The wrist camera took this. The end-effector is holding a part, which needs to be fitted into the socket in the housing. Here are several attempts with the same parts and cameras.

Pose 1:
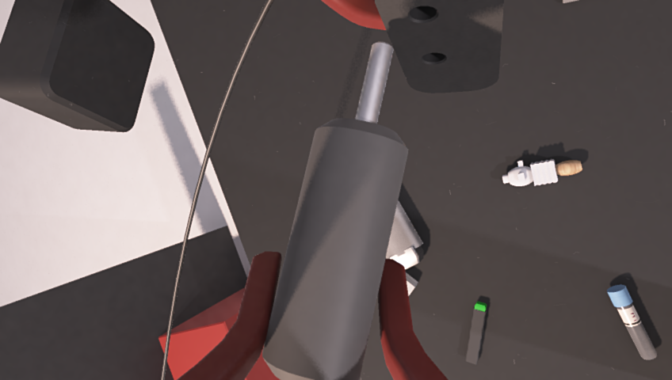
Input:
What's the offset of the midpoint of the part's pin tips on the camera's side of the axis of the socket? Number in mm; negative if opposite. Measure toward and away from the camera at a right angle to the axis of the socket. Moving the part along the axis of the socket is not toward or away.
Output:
-1.8
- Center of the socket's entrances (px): x=428, y=38
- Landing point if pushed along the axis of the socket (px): x=379, y=43

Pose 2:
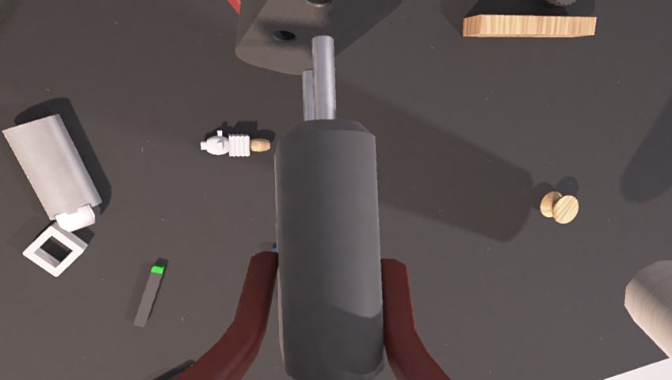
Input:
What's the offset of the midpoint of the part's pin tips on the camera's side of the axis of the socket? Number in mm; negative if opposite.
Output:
-1.3
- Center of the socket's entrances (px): x=299, y=19
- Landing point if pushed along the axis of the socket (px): x=318, y=24

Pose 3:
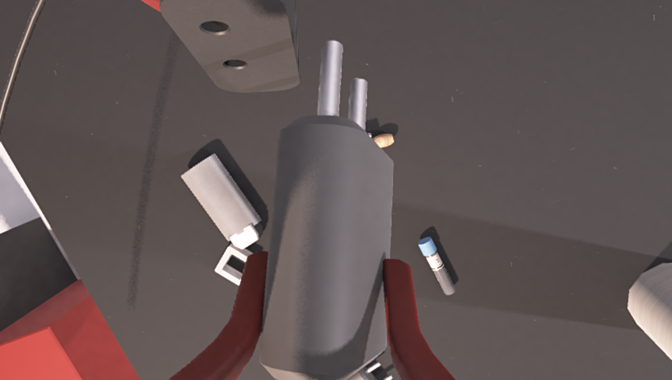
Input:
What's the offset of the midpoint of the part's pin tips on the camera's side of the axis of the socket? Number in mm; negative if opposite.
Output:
-0.6
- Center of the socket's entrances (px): x=226, y=48
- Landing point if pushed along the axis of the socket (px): x=345, y=46

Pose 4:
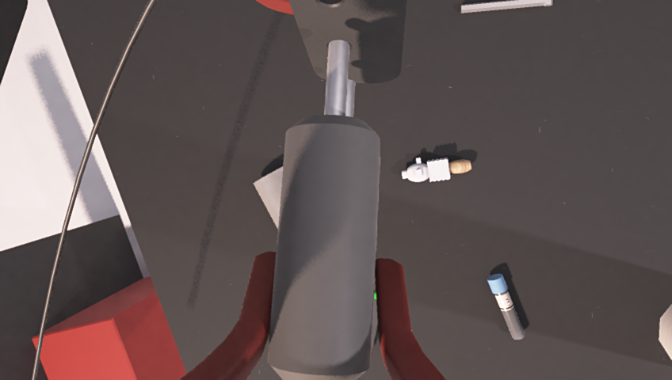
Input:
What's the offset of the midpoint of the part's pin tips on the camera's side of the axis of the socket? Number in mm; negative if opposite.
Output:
-6.7
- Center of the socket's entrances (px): x=335, y=24
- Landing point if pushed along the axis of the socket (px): x=344, y=41

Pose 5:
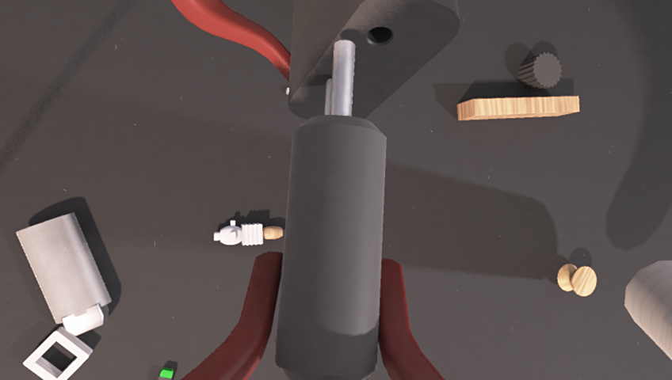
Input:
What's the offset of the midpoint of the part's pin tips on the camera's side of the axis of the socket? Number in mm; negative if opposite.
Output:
2.4
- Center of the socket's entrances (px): x=358, y=61
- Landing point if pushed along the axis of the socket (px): x=339, y=54
